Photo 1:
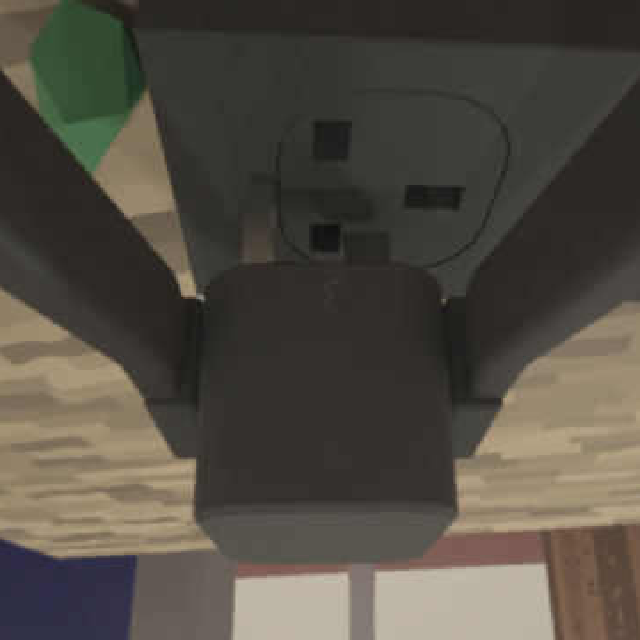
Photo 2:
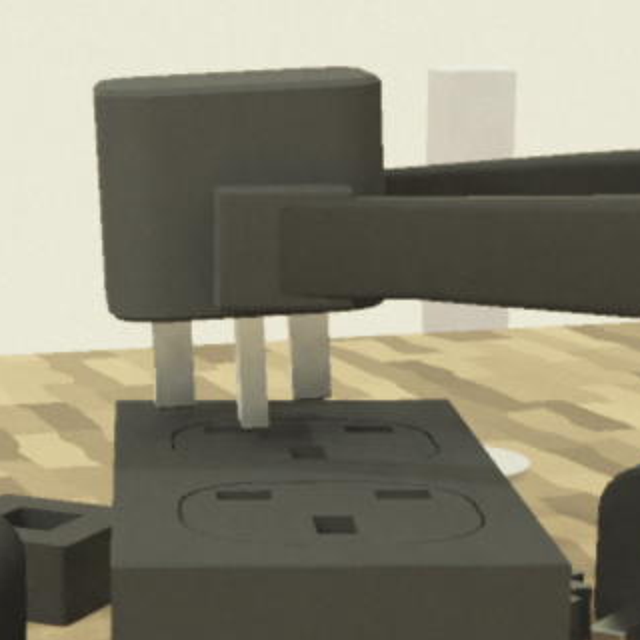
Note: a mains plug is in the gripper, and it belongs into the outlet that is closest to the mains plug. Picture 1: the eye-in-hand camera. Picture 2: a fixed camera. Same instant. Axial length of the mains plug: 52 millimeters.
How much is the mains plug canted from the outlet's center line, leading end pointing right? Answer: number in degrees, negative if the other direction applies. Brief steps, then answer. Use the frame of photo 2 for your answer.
Leading end at (248, 414)
50 mm back along its center line: (234, 94)
If it were straight, that would be at (251, 93)
The difference has a component of 16.9 px left
At about 6.56 px/mm, that's 16.9 / 6.56 = 2.6 mm
Its tail end leans asin(2.6 / 50) = 3° that way, so its leading end points right
=> 3
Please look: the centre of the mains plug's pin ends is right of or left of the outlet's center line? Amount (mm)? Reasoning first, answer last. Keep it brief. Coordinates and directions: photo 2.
Leading end at (248, 414), outlet at (304, 442)
Gap along the axis ≈ 2.2 mm
Pushed straight in, it lands at (248, 428)
Its miss has a component of 55.4 px left
Scale that way ≈ 6.42 px/mm
Offset = 55.4 / 6.42 = 8.6 mm
=> left, 8.6 mm
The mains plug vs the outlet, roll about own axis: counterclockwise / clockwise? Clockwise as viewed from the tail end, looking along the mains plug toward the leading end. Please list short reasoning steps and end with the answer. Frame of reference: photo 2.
Across its leading end, its midline runs from (159, 420) to (337, 409)
Matched to the outlet, that would run from (159, 419) to (338, 409)
So it's rolled about 2° counterclockwise
=> counterclockwise
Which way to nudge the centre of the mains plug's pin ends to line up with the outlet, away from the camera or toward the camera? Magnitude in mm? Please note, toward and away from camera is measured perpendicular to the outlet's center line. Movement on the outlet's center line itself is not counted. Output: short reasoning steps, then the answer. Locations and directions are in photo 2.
Photo 2: leading end at (248, 414), outlet at (304, 442)
Photo 1: leading end at (321, 237), outlet at (387, 196)
Let g be the gap along the axis, d the offset away from photo 2's camera, and s the offset to the right in photo 2
s ≈ -8.6 mm
In photo 2 it looks 4.2 mm out along the axis: 0.98 g + 0.21 d = 4.2
In photo 1 it looks -11.4 mm across the axis (right is positive): -0.98 d + 0.22 s = -11.4
Solving: g = 2.2 mm, d = 9.7 mm
=> toward, 9.7 mm
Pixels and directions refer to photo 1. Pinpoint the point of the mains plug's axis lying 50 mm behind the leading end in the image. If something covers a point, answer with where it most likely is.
(325, 526)
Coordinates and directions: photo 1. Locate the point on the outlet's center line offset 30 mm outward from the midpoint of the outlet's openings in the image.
(394, 360)
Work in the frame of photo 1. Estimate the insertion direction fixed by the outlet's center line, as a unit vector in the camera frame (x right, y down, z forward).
[0.00, -0.93, 0.37]
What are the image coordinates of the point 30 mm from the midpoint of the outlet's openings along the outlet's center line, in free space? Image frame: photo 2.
(306, 247)
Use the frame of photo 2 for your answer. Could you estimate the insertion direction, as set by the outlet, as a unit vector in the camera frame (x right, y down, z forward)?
[0.00, 0.97, 0.22]
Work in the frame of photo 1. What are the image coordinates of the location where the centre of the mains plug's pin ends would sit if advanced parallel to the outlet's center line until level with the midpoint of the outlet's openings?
(321, 226)
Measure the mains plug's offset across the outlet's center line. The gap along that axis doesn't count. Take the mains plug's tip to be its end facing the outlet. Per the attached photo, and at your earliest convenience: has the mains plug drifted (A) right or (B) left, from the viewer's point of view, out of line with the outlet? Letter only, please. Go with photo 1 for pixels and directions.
B
